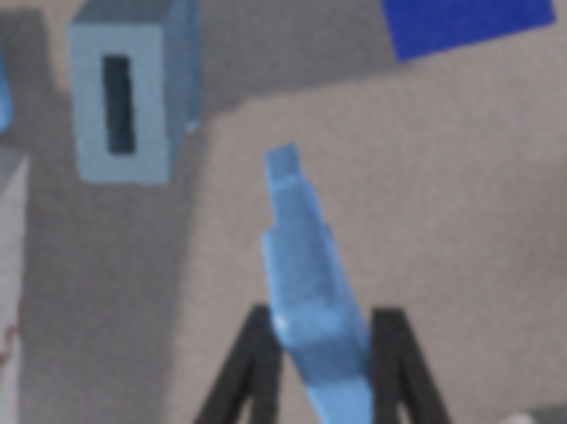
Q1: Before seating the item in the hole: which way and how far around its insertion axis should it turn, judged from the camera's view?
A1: clockwise 20.9°
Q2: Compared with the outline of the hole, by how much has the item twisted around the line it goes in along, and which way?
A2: Anticlockwise, 20.9°.
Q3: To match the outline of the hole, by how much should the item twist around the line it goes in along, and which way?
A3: Clockwise, 20.9°.
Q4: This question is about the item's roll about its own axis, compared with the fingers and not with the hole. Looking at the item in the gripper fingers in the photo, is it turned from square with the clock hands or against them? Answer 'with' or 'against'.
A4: against
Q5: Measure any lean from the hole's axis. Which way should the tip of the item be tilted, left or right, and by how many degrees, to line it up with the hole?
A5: Right, 8.1 degrees
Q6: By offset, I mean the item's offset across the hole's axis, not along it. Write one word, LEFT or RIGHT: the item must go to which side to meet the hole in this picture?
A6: LEFT
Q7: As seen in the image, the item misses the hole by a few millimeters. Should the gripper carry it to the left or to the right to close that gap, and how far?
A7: To the left, 31.1 mm
